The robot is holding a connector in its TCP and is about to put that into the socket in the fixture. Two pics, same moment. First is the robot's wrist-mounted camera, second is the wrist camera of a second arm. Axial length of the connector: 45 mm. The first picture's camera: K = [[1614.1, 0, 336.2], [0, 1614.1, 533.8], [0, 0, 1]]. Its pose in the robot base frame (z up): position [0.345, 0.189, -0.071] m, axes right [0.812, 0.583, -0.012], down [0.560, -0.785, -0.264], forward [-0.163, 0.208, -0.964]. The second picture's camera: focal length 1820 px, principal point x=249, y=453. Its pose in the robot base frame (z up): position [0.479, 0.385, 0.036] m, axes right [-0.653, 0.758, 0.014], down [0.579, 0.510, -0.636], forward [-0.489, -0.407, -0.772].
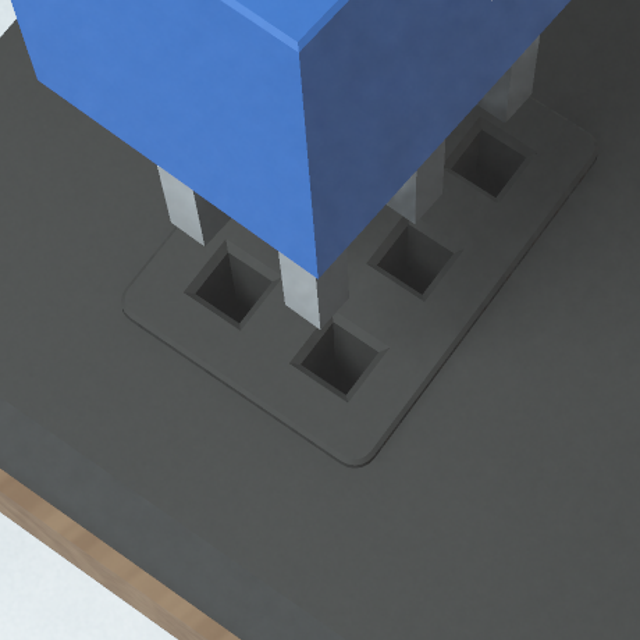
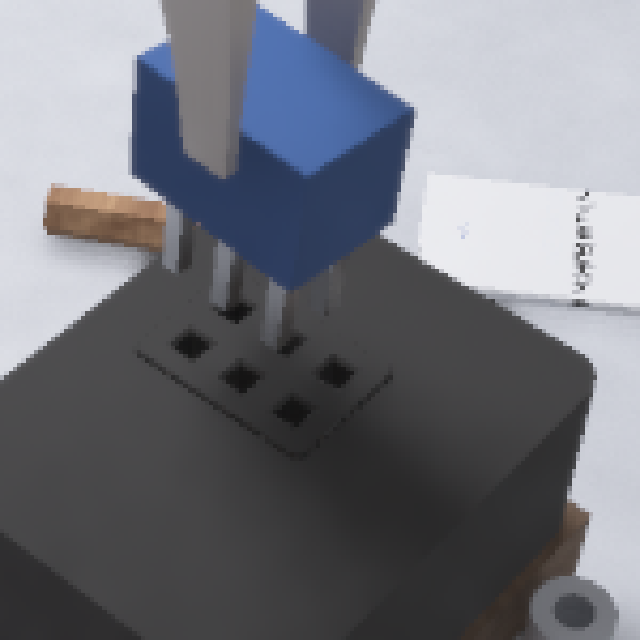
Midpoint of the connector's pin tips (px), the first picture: x=353, y=157
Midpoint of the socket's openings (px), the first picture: x=362, y=221
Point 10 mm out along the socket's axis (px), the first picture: x=362, y=169
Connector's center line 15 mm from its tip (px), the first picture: x=349, y=43
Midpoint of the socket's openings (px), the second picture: x=263, y=357
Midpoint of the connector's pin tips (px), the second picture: x=249, y=285
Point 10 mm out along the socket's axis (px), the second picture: x=264, y=319
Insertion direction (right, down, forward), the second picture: [-0.01, 0.64, 0.77]
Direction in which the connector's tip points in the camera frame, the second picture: [-0.09, 0.64, 0.76]
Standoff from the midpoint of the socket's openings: 17.3 mm
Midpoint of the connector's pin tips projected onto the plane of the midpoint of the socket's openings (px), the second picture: x=248, y=353
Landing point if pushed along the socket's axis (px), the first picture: x=353, y=249
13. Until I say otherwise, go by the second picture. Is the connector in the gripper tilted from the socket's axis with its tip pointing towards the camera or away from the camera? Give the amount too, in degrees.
Towards, 0.8°
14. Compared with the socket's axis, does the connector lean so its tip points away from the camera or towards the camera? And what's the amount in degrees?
Towards, 0.8°
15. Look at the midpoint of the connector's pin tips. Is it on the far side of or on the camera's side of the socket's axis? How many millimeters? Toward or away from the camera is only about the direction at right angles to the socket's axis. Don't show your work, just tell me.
Far side, 1.0 mm
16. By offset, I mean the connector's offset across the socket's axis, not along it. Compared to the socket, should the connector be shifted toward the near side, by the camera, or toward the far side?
Toward the near side, 1.0 mm.
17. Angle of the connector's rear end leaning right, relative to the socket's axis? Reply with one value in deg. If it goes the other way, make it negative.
4.4
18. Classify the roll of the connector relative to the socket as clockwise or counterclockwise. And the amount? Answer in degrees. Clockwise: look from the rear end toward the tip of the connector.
Clockwise, 3.3°
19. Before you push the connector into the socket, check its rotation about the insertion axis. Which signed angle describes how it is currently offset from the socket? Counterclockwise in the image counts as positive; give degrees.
-3.3°
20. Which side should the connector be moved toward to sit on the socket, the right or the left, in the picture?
right
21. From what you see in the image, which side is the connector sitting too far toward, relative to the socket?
The left
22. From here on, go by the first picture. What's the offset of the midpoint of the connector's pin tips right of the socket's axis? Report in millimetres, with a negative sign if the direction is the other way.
-0.8
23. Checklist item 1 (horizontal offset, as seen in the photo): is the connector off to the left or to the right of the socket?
Left
